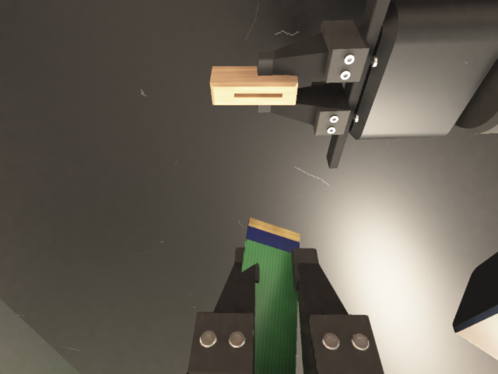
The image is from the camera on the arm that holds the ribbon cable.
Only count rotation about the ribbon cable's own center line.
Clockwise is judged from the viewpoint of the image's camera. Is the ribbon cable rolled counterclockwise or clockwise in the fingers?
clockwise
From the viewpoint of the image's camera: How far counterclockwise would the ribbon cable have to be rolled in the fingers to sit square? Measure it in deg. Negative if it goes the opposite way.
24
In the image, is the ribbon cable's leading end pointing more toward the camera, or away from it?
away
